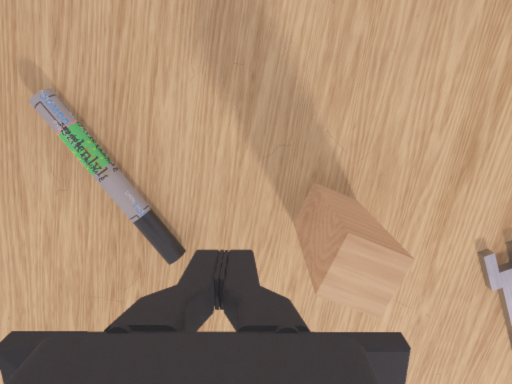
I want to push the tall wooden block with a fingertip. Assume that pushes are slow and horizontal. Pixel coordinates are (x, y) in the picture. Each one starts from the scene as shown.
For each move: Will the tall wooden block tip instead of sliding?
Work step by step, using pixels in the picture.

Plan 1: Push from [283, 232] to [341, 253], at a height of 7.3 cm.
Center of mass: [340, 237]
The push is 7.3 cm up, and the edge of the base is 1.7 cm past the center of mass.
Tipping takes table friction over about 0.2, and most tables have more.
Answer: Yes

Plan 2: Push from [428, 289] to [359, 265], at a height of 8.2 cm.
Center of mass: [340, 237]
The push is 8.2 cm up, and the edge of the base is 1.7 cm past the center of mass.
Tipping takes table friction over about 0.2, and most tables have more.
Answer: Yes
